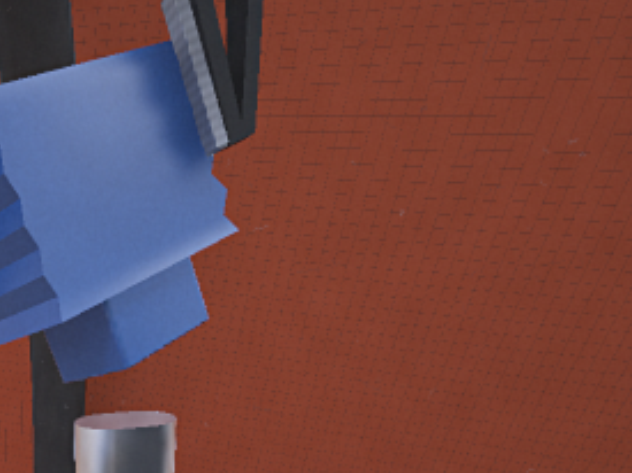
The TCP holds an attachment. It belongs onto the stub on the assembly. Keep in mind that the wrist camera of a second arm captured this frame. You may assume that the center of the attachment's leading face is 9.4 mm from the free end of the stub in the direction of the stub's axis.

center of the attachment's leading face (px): [135, 352]
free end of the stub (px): [125, 419]
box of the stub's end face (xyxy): [75, 410, 176, 429]
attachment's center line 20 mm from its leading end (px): [89, 223]
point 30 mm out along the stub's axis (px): [129, 203]
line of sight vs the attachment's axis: 82°
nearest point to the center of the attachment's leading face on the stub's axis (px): [126, 357]
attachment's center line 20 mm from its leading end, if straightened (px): [139, 210]
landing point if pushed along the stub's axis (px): [134, 411]
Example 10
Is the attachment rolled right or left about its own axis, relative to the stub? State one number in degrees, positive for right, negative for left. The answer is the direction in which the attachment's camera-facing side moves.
31
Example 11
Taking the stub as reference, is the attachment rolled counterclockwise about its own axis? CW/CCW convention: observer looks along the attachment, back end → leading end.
yes
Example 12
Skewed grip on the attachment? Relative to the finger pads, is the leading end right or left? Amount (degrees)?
0°
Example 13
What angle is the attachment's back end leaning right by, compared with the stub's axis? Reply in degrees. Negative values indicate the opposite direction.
-21
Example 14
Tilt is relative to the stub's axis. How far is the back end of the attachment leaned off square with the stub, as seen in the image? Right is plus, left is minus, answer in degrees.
-21°
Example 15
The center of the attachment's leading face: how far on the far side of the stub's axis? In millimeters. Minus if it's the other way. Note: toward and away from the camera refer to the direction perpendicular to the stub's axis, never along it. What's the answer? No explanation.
5.8
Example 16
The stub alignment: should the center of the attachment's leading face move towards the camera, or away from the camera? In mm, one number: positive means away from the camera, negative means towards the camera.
-5.8
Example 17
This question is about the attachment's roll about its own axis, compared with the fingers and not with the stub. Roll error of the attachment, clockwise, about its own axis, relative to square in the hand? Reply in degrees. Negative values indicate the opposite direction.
-31
